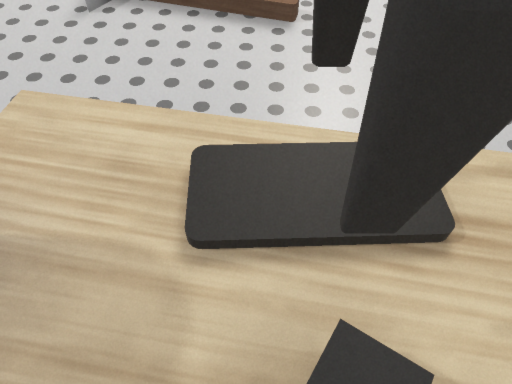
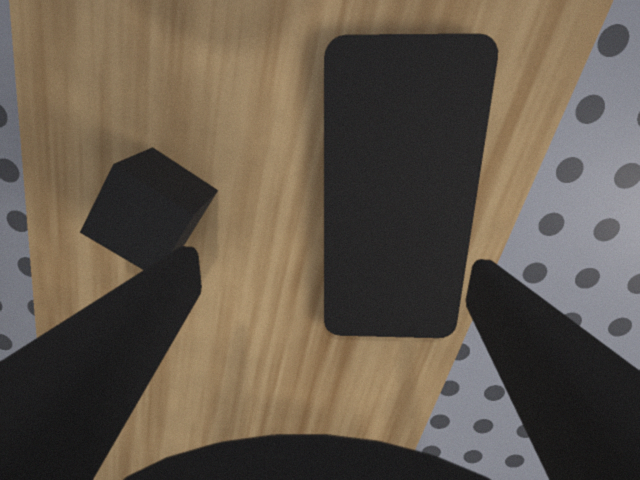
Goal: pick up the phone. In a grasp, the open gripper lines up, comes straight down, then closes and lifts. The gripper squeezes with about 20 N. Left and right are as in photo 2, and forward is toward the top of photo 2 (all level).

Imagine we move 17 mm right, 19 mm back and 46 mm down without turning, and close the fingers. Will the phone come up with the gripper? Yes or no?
No

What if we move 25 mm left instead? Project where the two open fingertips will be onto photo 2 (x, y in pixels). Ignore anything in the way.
[118, 268] and [382, 280]

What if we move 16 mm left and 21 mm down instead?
[174, 241] and [402, 251]
